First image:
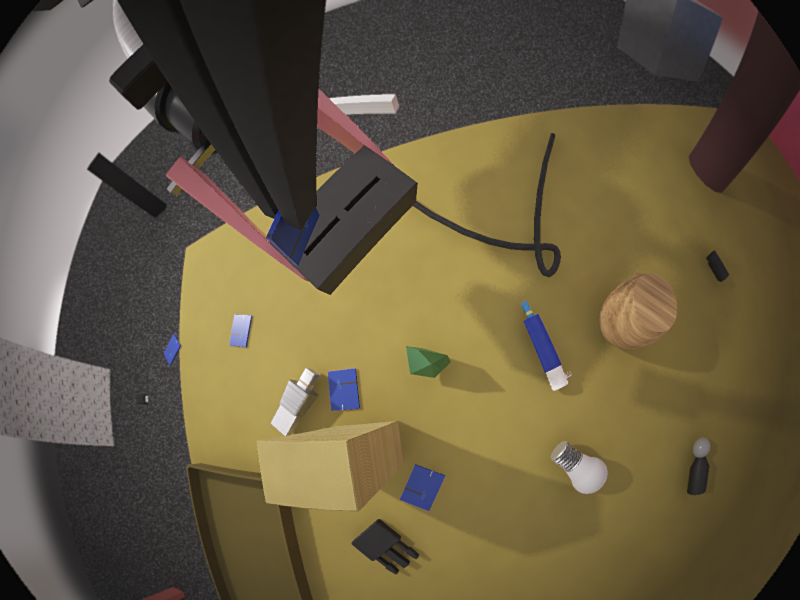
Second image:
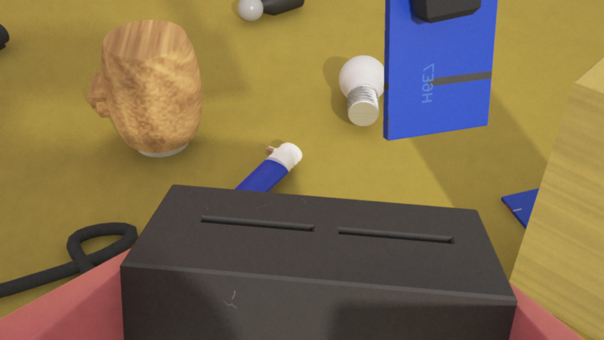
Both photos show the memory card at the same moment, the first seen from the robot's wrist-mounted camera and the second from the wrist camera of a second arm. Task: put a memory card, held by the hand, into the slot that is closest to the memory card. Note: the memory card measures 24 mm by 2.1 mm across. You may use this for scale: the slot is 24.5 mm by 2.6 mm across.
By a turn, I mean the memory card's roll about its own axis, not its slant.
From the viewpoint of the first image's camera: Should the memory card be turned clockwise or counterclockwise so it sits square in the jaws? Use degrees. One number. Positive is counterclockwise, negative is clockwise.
-6
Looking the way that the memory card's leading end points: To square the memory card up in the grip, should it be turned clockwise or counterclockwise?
Clockwise
